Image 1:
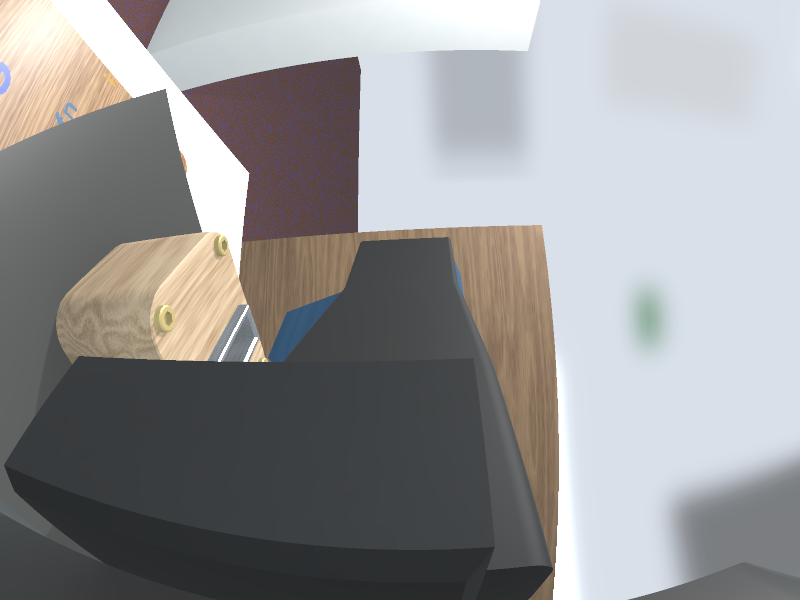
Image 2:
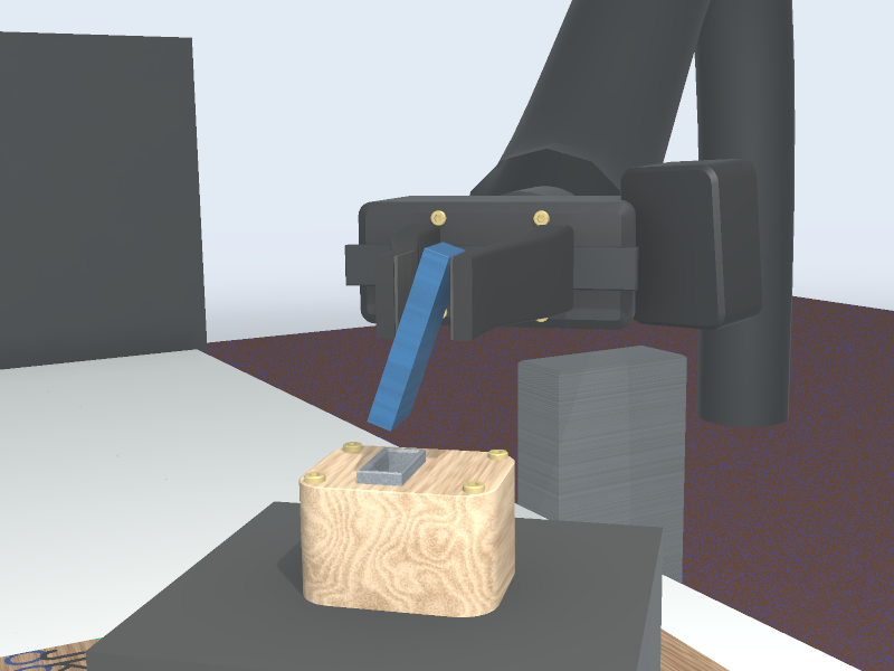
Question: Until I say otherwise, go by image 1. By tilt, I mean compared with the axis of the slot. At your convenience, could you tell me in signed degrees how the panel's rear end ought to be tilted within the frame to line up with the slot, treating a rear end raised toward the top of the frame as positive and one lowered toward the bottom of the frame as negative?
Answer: -15°
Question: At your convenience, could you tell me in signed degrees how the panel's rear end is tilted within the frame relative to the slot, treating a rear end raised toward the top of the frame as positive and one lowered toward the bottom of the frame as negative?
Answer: +15°
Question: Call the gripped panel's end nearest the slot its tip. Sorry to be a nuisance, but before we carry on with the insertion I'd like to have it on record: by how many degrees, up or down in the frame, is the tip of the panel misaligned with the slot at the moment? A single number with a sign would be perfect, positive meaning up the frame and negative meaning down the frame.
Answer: -15°
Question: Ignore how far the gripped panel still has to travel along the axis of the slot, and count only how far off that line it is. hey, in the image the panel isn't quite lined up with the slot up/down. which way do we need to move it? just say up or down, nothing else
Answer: down
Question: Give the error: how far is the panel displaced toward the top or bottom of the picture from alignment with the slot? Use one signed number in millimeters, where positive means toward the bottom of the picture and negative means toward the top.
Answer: -1.5 mm
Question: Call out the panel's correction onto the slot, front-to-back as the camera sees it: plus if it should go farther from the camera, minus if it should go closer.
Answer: -1.7 mm
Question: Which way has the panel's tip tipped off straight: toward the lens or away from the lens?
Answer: Away from the lens, by 13°.
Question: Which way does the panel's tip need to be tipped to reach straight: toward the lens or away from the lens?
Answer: Toward the lens, by 13°.
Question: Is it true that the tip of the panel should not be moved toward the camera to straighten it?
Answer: No
